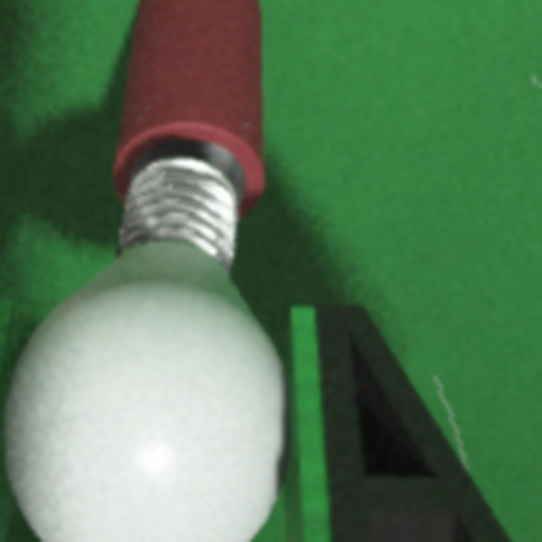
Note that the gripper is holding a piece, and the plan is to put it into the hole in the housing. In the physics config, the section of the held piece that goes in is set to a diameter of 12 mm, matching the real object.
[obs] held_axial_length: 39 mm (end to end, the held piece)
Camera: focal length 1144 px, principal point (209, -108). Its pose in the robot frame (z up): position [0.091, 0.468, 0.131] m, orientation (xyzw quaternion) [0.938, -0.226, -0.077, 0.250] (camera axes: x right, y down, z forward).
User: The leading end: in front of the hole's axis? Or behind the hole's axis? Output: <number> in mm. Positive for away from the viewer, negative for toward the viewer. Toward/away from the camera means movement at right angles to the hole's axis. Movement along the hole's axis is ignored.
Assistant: -6.6
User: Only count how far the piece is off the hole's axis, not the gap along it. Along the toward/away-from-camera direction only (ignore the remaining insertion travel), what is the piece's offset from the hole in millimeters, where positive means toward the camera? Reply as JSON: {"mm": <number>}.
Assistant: {"mm": 6.6}
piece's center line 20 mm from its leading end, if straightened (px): (172, 355)
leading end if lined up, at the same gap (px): (184, 239)
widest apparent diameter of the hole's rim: 116 px
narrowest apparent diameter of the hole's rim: 85 px
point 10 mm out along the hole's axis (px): (184, 248)
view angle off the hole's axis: 45 degrees
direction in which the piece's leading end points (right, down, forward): [0.09, -0.50, 0.86]
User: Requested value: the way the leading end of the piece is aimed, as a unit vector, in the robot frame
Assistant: [0.05, -0.03, -1.00]
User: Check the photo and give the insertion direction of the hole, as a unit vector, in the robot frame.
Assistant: [0.00, 0.00, -1.00]
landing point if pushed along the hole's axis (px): (187, 139)
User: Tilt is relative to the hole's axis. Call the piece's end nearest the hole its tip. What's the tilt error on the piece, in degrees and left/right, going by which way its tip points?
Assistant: 4° right
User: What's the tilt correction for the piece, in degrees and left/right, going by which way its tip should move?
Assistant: 4° left
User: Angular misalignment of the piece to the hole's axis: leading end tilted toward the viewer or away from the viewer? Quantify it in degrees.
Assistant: 0 degrees
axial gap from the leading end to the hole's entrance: 8.8 mm
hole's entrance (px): (188, 182)
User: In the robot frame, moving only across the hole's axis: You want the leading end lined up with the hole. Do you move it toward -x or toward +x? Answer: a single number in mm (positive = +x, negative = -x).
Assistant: -3.0
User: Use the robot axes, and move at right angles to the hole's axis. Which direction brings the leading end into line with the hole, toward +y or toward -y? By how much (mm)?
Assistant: -y, 5.9 mm
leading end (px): (183, 196)
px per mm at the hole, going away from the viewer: 6.3
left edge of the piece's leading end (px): (130, 190)
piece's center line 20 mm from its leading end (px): (159, 353)
